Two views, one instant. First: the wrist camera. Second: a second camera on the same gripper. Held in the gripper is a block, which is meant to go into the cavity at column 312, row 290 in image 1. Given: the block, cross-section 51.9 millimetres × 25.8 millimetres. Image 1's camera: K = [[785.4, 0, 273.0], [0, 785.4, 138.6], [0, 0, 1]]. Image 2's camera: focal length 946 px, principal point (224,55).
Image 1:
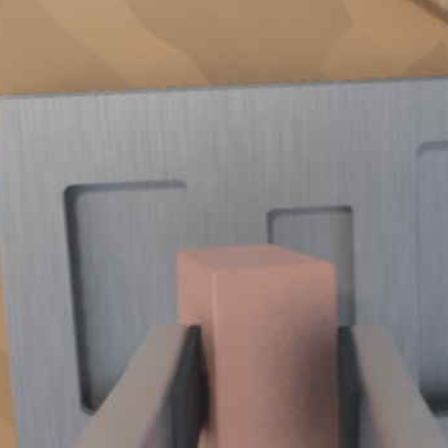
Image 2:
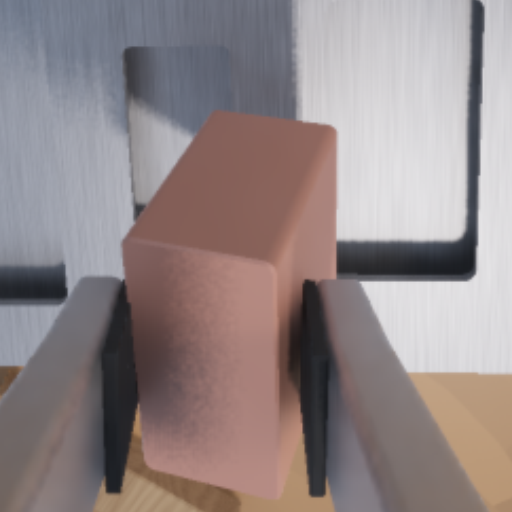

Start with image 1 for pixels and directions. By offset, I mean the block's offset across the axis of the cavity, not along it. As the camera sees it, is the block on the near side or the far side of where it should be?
the near side
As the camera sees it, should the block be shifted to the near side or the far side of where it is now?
the far side
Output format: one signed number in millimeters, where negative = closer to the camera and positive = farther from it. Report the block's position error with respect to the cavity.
-4
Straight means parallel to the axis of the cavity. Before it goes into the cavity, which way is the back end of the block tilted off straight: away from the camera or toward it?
The back end is tilted 9° toward the camera.
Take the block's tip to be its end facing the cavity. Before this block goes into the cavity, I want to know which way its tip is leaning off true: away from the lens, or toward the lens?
Away from the lens
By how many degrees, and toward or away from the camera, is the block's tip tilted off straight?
9 degrees, away from the camera.
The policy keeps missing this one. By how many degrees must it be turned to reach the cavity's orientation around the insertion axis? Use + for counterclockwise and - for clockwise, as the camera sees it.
2°
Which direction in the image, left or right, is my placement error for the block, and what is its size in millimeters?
Left, 25 mm
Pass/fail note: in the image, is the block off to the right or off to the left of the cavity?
Off to the left
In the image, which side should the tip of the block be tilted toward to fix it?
Right
